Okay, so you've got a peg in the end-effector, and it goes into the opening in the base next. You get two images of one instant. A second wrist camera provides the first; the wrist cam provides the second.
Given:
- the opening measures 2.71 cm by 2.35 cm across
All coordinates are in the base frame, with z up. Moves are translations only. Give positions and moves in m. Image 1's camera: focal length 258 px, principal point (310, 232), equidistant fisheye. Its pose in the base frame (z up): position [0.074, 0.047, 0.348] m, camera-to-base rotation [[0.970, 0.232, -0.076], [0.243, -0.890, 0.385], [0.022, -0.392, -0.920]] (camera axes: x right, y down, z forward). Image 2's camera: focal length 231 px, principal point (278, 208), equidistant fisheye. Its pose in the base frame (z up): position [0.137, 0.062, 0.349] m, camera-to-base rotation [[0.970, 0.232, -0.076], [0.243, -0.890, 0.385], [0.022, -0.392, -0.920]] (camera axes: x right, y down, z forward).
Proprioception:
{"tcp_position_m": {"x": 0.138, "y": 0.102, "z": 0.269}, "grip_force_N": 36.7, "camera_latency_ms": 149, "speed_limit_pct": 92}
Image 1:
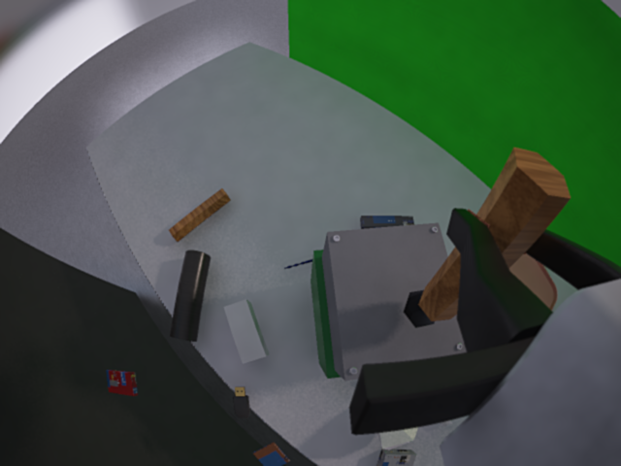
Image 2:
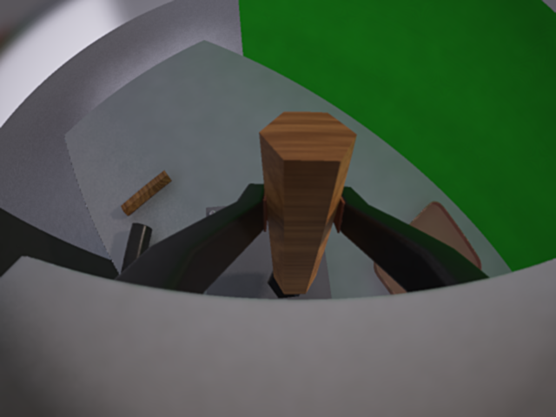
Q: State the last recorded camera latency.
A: 149 ms
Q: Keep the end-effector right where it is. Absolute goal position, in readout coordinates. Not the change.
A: {"x": 0.138, "y": 0.102, "z": 0.269}
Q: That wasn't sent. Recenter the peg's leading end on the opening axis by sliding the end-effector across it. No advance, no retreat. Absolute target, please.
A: {"x": 0.135, "y": 0.100, "z": 0.269}
